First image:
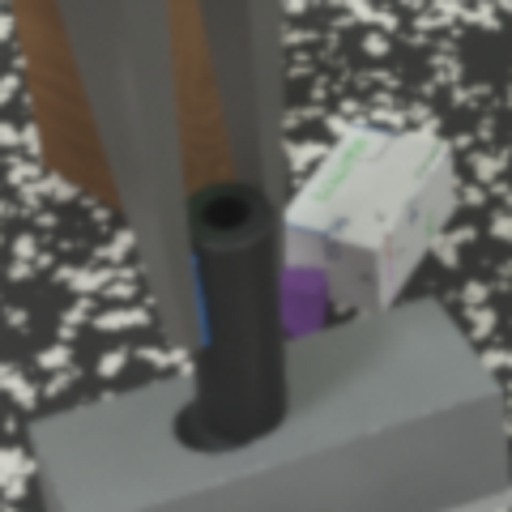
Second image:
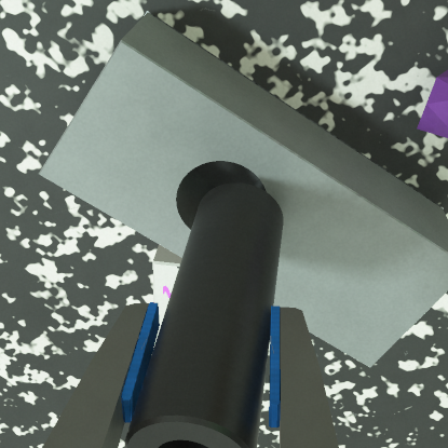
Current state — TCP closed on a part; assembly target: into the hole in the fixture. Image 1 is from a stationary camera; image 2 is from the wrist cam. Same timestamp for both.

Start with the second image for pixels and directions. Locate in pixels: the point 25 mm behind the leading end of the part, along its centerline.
(222, 299)

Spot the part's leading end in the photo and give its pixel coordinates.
(240, 218)

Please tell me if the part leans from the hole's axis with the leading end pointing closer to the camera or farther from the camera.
closer

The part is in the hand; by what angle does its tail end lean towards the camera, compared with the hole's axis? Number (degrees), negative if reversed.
-9

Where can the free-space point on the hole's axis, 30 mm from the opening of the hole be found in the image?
(208, 282)

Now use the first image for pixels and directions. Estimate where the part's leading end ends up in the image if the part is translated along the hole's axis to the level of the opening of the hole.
(243, 414)

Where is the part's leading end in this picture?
(242, 407)

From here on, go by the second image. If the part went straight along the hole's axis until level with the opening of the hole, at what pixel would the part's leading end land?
(240, 214)

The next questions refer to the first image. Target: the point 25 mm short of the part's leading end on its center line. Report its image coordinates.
(235, 326)

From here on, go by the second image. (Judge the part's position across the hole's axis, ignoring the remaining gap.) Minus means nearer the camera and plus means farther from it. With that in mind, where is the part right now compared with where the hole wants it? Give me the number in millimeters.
+2 mm

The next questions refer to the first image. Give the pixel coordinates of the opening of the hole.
(220, 421)

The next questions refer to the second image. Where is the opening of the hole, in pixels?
(222, 202)

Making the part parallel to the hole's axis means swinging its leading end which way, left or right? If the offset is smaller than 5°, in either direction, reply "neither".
neither

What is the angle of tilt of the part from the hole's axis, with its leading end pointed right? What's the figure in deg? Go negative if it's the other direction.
3

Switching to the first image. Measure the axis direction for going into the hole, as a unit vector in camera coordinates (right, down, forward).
[0.11, 0.85, 0.51]

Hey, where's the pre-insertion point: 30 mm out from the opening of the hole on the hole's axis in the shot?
(202, 309)

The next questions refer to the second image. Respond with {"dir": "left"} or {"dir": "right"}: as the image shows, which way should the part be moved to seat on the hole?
{"dir": "left"}

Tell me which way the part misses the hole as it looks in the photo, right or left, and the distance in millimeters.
Right, 5 millimeters

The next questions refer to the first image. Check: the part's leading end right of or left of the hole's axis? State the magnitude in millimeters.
5 mm right
